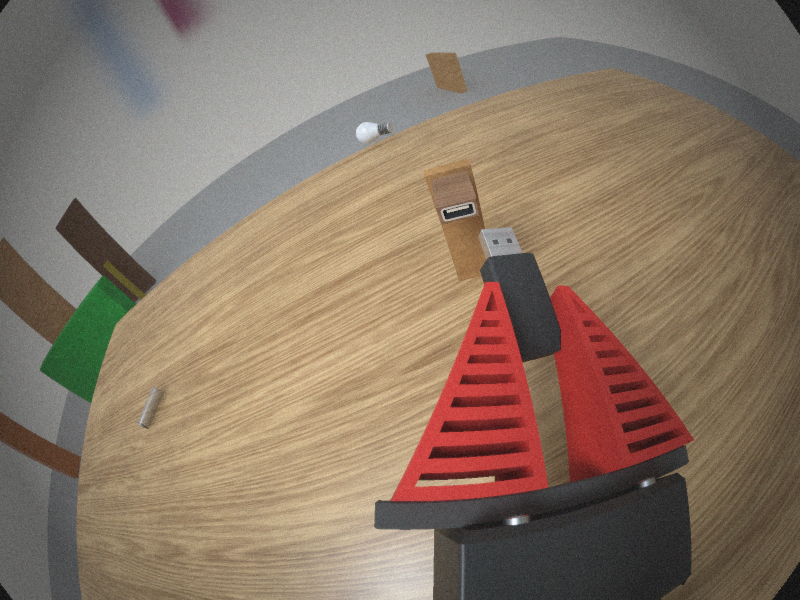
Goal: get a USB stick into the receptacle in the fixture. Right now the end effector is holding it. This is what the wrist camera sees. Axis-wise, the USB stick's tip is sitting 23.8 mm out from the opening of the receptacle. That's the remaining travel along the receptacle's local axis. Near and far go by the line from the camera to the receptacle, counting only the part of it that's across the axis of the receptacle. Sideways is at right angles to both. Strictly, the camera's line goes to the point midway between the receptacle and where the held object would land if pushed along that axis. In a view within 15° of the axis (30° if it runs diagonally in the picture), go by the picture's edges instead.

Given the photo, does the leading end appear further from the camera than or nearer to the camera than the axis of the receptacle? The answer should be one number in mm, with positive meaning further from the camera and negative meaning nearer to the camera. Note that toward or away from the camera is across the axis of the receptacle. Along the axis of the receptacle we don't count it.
-5
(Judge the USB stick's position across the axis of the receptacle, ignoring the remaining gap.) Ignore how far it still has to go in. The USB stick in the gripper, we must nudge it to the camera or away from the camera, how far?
Away from the camera, 5 mm.
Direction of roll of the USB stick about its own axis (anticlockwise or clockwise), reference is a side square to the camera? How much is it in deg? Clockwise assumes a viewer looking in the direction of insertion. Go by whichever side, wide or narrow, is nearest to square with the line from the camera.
31° clockwise
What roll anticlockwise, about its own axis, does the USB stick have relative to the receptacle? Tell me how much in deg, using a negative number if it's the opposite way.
-22
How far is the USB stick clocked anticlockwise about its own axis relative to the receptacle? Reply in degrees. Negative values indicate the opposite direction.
-22
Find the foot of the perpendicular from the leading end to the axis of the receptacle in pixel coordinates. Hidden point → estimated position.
[467, 249]
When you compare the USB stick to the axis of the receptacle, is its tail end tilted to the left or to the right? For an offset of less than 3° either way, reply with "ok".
Right
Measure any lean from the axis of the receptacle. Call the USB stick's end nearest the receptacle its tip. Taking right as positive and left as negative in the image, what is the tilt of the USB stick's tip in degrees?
-4°
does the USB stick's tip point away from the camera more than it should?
no
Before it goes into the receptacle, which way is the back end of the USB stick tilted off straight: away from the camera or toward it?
The back end is tilted 18° away from the camera.
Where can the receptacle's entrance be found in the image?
[458, 211]
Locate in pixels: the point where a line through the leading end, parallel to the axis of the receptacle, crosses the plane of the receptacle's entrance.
[481, 194]
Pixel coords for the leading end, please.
[494, 231]
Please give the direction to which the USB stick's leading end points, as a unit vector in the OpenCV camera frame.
[-0.17, -0.91, 0.39]
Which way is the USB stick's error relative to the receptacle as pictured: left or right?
Right
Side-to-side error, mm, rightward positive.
11 mm
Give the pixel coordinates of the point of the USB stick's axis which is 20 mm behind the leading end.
[514, 282]
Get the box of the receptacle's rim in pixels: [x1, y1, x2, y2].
[442, 203, 474, 219]
